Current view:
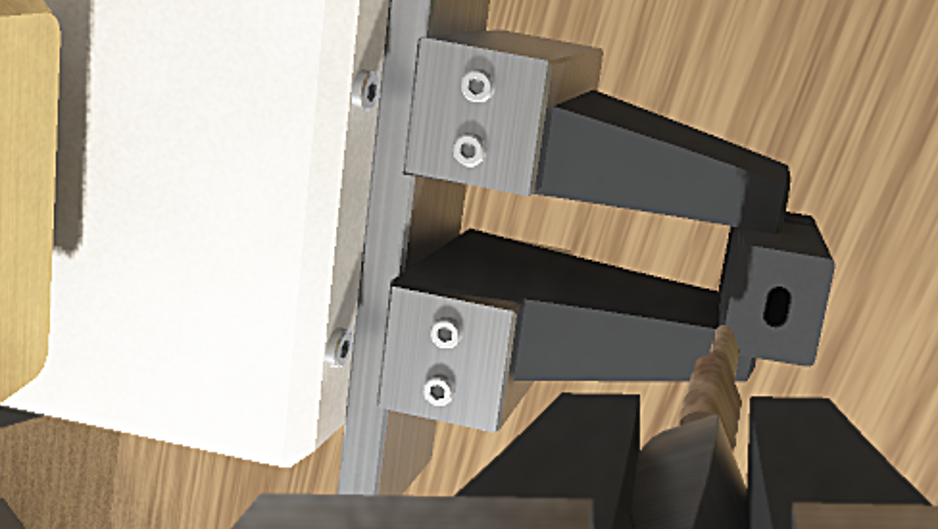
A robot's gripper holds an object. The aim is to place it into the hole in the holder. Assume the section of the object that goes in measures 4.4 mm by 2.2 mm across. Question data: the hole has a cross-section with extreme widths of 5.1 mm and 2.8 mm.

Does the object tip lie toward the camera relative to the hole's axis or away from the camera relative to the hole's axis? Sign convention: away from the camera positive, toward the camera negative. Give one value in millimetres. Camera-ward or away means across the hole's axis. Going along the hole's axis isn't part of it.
2.1
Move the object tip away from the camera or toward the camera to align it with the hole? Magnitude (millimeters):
toward, 2.1 mm
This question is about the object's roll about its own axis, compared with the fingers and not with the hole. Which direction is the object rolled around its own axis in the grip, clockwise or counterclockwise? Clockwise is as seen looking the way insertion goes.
counterclockwise
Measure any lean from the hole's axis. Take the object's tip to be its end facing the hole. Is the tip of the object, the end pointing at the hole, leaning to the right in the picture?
Yes
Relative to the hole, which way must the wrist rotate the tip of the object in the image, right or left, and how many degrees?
Left, 5 degrees
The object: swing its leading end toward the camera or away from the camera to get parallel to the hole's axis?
toward
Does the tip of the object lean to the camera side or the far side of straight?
It leans to the far side, by 2°.
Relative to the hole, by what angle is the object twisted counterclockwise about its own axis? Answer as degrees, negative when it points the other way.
30
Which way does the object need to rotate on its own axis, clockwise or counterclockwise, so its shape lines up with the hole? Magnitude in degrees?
clockwise, 30 degrees
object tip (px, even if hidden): (728, 339)
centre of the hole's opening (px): (777, 306)
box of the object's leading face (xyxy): [718, 326, 737, 353]
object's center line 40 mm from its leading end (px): (692, 501)
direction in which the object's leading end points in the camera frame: [0.10, -0.19, 0.98]
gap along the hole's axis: 3.6 mm
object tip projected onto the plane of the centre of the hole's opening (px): (727, 329)
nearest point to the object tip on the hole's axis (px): (779, 316)
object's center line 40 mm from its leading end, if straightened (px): (740, 514)
